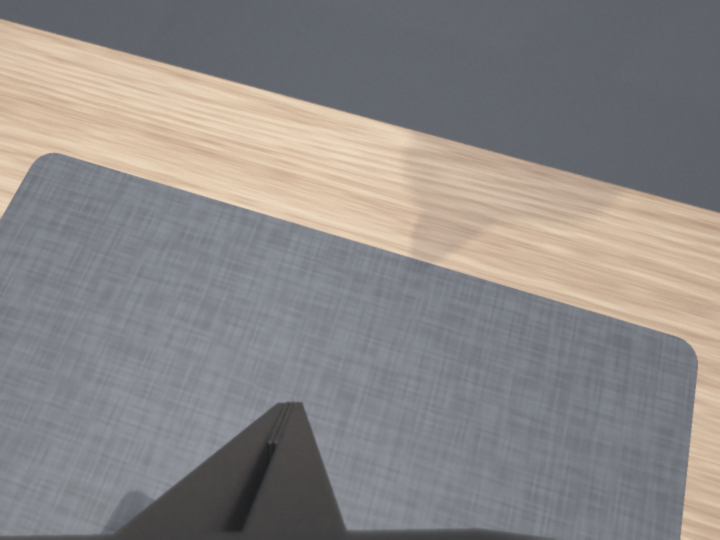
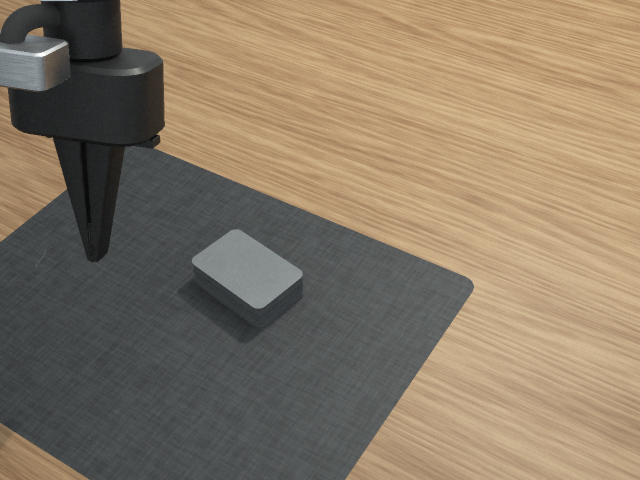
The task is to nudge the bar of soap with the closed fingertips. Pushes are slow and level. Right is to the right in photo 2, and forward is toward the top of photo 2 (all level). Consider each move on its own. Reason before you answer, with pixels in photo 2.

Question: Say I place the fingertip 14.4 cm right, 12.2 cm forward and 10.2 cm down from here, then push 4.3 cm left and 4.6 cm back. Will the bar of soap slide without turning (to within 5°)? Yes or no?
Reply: Center of mass: (247, 277)
Path: (306, 236) to (256, 275)
Looking along the push, its line passes 0.1 cm right of the center of mass.
That leaves almost no lever to turn it.
Answer: Yes

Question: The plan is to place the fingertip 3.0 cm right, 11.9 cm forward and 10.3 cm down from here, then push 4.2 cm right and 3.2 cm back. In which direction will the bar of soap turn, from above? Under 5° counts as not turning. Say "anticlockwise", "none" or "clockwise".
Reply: Center of mass: (247, 277)
Path: (178, 243) to (222, 267)
Looking along the push, its line passes 0.1 cm left of the center of mass.
That leaves almost no lever to turn it.
Answer: none

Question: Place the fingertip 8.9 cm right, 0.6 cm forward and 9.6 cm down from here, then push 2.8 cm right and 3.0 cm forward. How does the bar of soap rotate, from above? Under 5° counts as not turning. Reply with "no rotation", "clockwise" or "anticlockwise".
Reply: Center of mass: (247, 277)
Path: (234, 334) to (271, 305)
Looking along the push, its line passes 3.8 cm right of the center of mass.
Pushing on the right turns it counterclockwise.
Answer: anticlockwise
